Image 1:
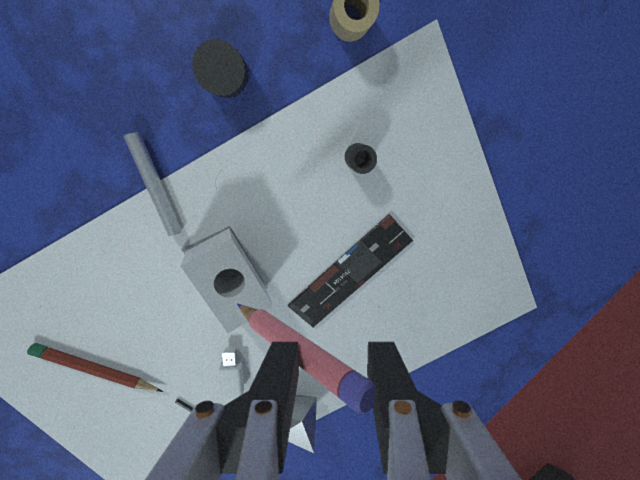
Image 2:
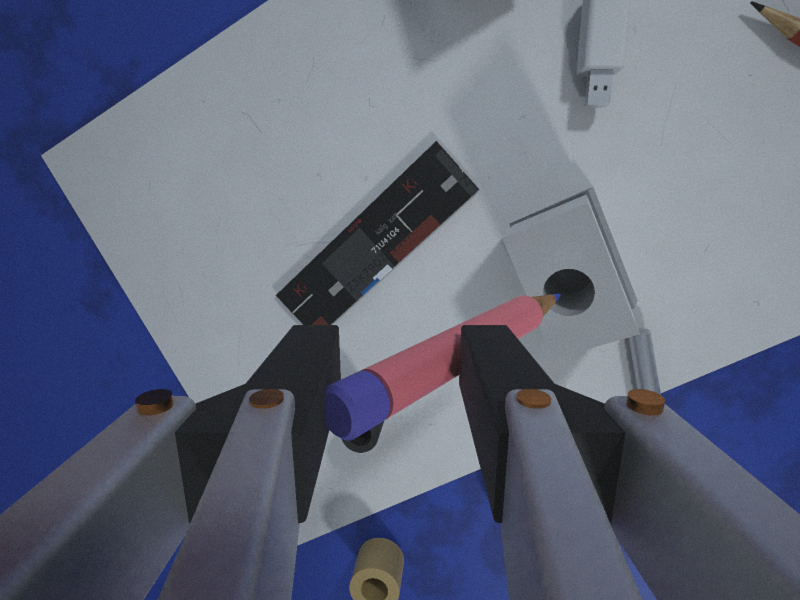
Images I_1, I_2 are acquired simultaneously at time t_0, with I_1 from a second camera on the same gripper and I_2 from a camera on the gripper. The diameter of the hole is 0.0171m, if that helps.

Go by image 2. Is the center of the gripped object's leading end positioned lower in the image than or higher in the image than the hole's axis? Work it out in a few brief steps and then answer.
Leading end at (559,295), hole at (568,292)
Gap along the axis ≈ 20.5 mm
Pushed straight in, it lands at (561,279)
Its miss has a component of 12.9 px toward the top of the picture
Scale that way ≈ 2.8 px/mm
Offset = 12.9 / 2.8 = 4.6 mm
=> higher

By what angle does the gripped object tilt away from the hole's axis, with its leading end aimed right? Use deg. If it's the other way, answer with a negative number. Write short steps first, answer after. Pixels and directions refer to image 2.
Leading end at (559,295)
50 mm back along its center line: (470,342)
If it were straight, that would be at (551,358)
The difference has a component of 82.9 px left
At about 4.58 px/mm, that's 82.9 / 4.58 = 18.1 mm
Its rear end leans asin(18.1 / 50) = 21° that way, so its leading end points right
=> 21

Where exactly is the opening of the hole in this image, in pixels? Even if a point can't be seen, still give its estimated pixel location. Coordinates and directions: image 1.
(229,283)

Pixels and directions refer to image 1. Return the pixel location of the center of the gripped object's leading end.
(237,304)

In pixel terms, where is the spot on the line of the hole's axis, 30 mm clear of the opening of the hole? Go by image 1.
(232,304)

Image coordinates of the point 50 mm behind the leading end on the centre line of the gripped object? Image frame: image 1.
(292,343)

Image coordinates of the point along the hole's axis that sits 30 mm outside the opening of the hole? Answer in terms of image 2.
(566,320)

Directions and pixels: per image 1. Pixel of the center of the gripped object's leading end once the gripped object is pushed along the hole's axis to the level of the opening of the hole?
(235,290)

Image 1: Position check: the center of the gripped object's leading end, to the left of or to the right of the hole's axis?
right

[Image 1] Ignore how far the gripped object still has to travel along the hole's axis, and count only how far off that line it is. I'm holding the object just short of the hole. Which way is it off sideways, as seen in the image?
Right.

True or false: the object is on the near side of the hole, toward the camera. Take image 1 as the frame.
False
